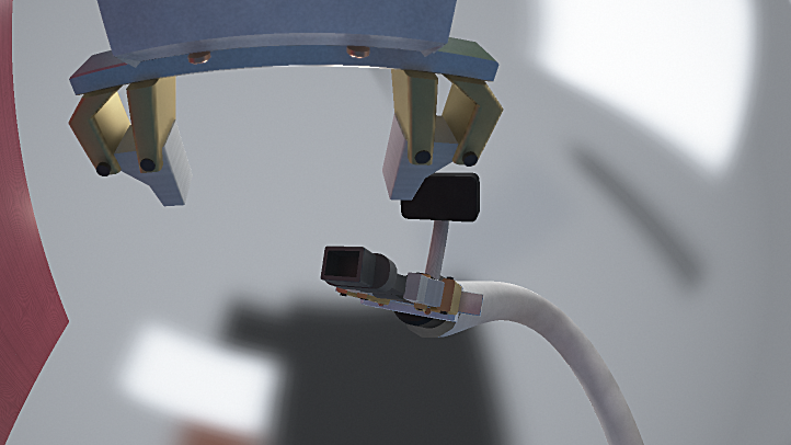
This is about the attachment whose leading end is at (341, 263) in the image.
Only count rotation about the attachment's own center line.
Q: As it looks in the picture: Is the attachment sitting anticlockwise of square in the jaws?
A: Yes
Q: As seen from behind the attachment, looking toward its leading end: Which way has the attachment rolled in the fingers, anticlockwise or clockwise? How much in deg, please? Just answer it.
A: 5 degrees clockwise
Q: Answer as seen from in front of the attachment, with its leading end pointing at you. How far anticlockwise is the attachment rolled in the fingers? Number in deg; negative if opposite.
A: 5
